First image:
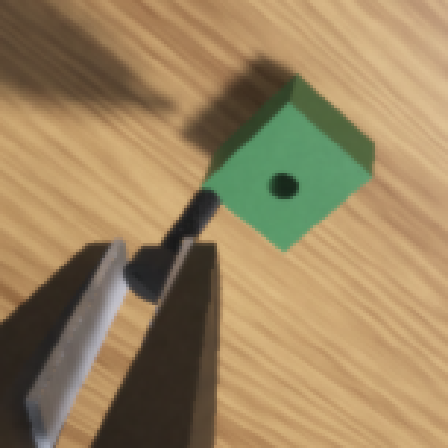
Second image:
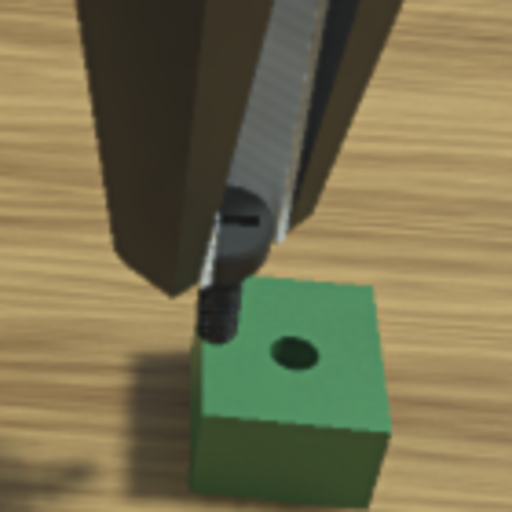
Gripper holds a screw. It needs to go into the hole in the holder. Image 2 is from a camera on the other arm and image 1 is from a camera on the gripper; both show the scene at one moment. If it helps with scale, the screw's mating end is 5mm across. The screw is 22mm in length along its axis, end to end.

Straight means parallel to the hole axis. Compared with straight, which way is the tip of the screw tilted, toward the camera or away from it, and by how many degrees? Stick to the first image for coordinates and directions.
Toward the camera, 14°
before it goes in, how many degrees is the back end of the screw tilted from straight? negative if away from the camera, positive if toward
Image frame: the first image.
-14°
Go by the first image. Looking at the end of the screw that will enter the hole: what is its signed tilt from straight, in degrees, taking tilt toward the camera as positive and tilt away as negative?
14°
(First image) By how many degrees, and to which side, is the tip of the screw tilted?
12° to the right
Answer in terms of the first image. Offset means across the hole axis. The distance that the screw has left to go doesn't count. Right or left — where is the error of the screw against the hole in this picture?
Left
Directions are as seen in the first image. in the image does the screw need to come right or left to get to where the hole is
right
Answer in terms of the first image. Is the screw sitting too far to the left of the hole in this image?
Yes
